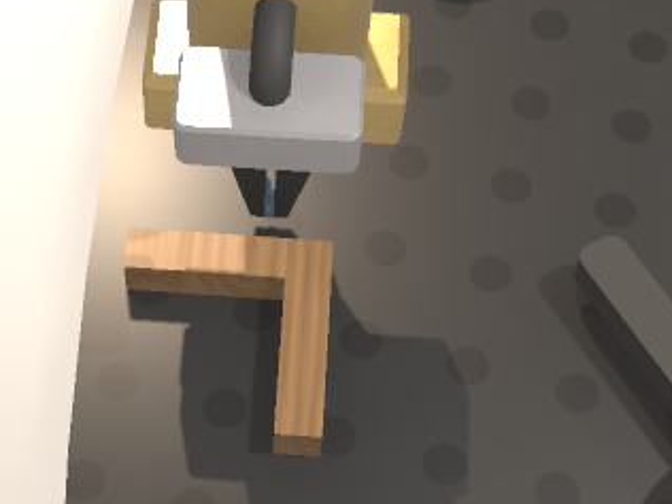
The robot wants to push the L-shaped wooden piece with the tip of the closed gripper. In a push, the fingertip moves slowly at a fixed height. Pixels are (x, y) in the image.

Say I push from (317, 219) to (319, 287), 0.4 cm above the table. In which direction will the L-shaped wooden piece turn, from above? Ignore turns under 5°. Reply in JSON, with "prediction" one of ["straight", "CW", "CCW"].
{"prediction": "CW"}
